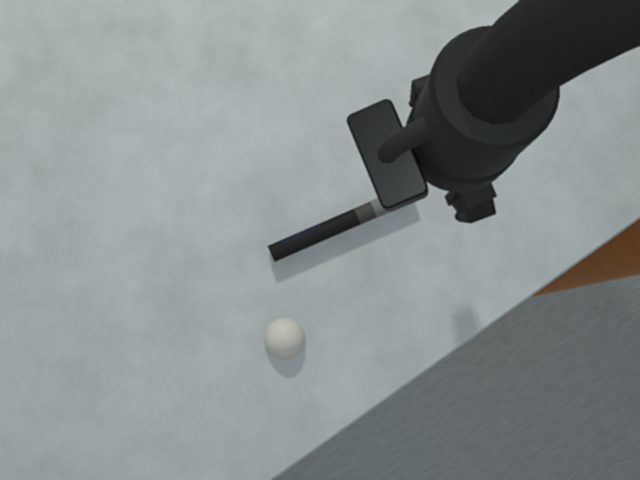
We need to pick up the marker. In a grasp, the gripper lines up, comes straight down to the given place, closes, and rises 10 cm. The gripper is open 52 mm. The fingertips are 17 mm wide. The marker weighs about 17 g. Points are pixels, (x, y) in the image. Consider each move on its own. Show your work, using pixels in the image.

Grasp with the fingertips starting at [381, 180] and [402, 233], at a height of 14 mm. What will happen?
Way in: clear.
The fingers overlap it by 2 mm from their tips.
They meet a corner or a slope.
That's too steep for friction to hold.
Answer: It slips out as the fingers close.

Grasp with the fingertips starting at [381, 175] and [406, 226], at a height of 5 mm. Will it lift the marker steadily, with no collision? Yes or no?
Way in: clear.
The fingers overlap it by 11 mm from their tips.
Width at the pads: 16 mm
Once gripped, the pads press on it head-on.
Weight: about 17 g
Center of mass: [342, 222], 52 mm horizontally from the middle of where it's gripped
The pads can hold that.
Answer: Yes

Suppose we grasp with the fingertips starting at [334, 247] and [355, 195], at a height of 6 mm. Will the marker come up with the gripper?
Way in: clear.
The fingers overlap it by 10 mm from their tips.
Width at the pads: 39 mm
Once gripped, the pads press on it head-on.
Weight: about 17 g
Center of mass: [342, 222], 3 mm horizontally from the middle of where it's gripped
The pads can hold that.
Answer: Yes

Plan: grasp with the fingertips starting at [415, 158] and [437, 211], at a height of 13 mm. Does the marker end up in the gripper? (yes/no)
Way in: clear.
Between the pads: nothing. They close 4 mm to the side of it.
Answer: no

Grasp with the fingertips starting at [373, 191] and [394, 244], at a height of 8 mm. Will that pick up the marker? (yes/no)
Way in: clear.
The fingers overlap it by 8 mm from their tips.
Width at the pads: 16 mm
Once gripped, the pads press on it head-on.
Weight: about 17 g
Center of mass: [342, 222], 34 mm horizontally from the middle of where it's gripped
The pads can hold that.
Answer: yes

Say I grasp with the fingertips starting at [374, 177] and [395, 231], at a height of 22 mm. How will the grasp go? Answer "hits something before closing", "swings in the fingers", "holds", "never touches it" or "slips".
Way in: clear.
Between the pads: nothing. They close 6 mm short of it.
Answer: never touches it
